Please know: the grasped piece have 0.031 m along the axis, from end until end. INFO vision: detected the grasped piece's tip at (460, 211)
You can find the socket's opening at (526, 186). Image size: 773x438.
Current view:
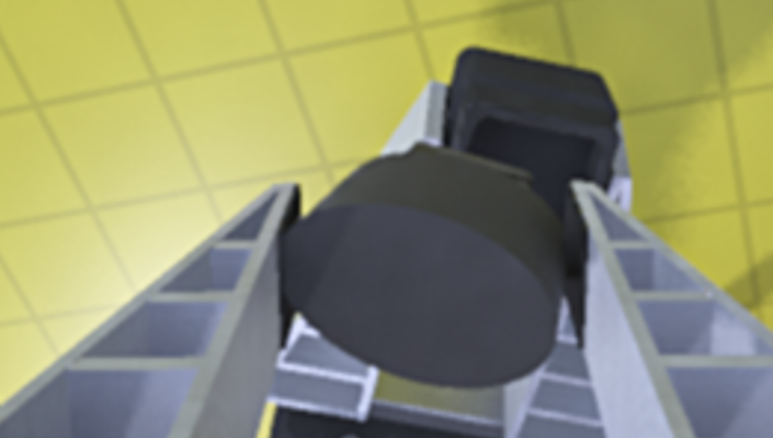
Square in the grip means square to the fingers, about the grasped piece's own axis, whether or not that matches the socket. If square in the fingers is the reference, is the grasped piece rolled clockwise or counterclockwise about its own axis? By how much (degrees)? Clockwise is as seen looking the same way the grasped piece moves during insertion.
clockwise, 13.4 degrees
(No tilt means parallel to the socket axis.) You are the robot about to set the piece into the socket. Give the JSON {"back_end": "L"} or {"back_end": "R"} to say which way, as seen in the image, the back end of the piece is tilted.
{"back_end": "L"}
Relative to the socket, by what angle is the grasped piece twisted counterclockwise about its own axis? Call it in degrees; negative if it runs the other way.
0.0
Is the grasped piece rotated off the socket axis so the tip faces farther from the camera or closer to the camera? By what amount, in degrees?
farther, 12.8 degrees
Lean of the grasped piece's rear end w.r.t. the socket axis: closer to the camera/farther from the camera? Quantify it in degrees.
closer, 12.8 degrees
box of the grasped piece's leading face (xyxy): [393, 140, 530, 281]
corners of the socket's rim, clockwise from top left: (478, 115), (606, 142), (572, 254), (449, 229)
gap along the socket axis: 8.7 mm
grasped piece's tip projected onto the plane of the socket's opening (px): (459, 183)
